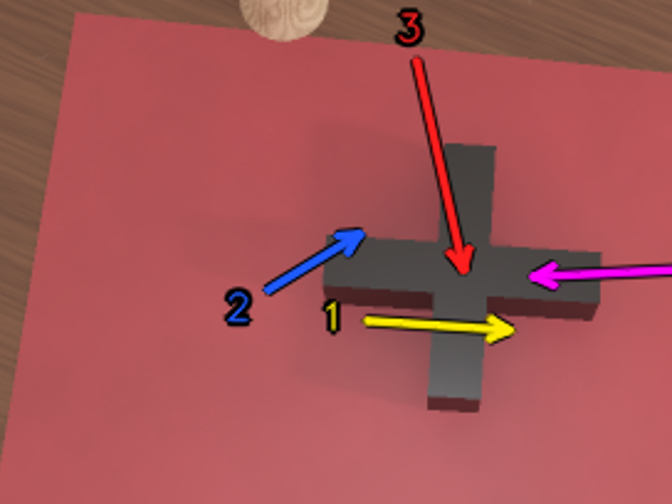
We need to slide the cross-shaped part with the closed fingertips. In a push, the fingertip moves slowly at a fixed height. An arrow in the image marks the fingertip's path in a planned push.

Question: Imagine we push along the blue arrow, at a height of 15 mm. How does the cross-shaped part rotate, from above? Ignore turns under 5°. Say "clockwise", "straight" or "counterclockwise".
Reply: clockwise
